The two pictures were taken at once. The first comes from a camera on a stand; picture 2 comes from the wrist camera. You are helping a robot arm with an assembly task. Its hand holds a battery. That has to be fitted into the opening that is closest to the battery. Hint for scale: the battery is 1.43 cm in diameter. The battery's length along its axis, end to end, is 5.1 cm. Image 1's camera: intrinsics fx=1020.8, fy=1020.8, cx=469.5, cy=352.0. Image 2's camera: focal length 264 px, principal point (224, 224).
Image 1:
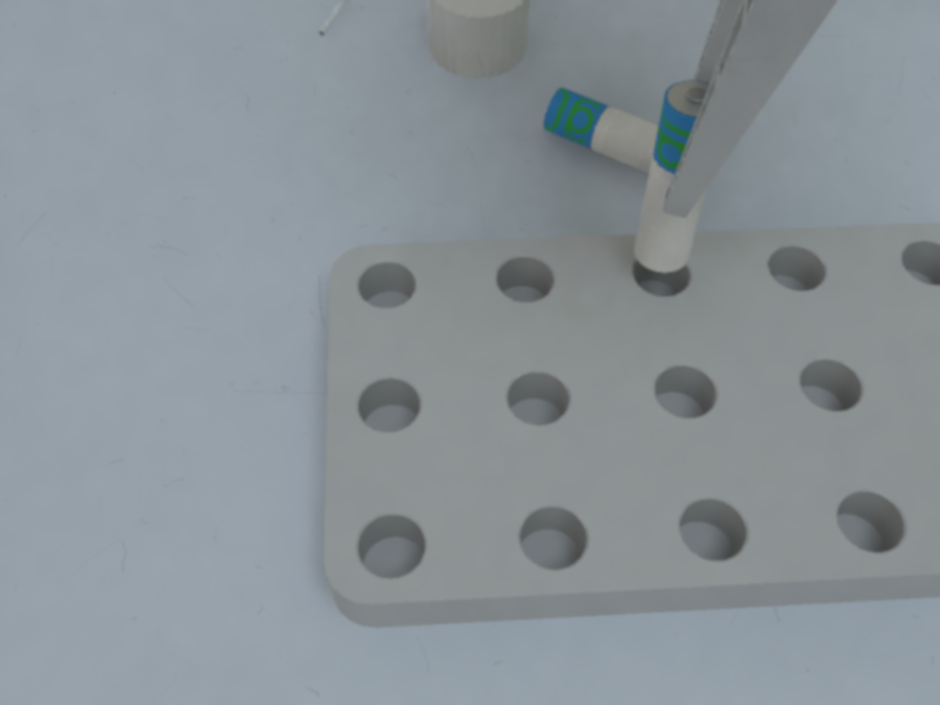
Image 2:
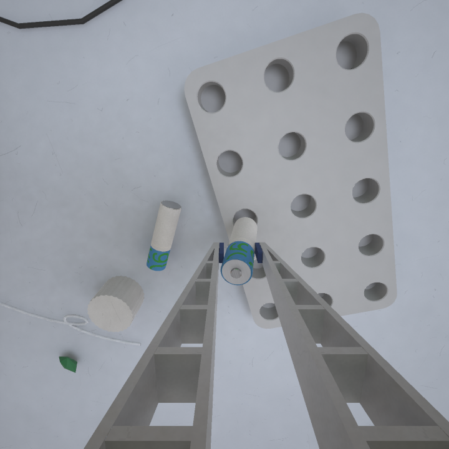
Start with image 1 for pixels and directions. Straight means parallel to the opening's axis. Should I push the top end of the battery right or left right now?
Right

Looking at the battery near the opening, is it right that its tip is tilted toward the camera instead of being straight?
Yes

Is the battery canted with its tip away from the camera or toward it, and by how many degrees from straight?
Tip toward the camera, 6°
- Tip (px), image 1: (661, 253)
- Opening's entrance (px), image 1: (662, 272)
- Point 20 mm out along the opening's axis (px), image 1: (675, 224)
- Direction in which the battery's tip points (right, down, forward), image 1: [-0.01, 0.63, 0.78]
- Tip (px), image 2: (245, 227)
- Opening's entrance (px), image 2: (245, 220)
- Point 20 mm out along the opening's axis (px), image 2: (245, 233)
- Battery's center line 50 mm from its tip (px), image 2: (236, 272)
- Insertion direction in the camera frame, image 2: [0.06, -0.37, 0.93]
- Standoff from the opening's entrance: 8 mm
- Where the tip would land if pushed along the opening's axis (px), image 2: (245, 222)
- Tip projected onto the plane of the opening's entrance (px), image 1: (656, 272)
